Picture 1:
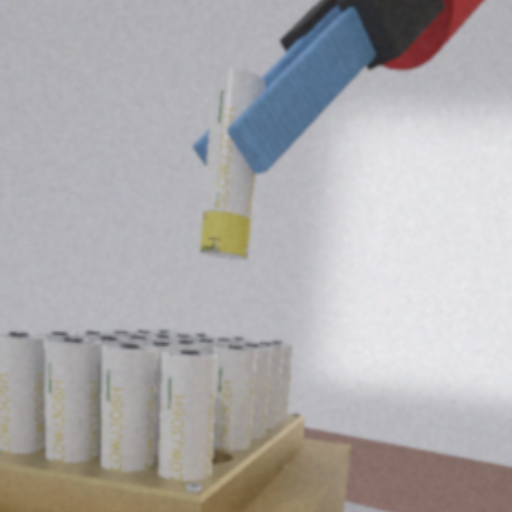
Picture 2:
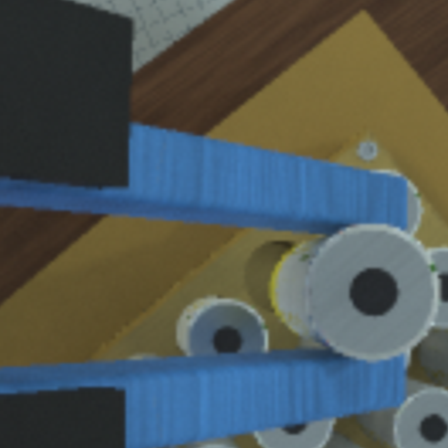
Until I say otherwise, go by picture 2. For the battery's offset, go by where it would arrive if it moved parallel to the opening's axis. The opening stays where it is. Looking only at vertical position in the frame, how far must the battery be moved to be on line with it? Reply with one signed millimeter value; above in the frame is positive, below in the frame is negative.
+3.7 mm
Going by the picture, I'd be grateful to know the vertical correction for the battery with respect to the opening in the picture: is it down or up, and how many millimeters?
Up, 3.7 mm
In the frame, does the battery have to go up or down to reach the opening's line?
It has to go up in the frame.
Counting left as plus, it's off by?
3.8 mm
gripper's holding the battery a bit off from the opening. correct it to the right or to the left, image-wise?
to the right
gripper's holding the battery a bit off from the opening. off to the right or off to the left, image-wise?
to the left
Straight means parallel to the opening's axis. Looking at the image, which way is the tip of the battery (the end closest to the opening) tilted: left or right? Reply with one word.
right
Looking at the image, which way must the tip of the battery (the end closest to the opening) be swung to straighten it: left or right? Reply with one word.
left
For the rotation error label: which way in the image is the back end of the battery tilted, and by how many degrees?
Left, 2.8°
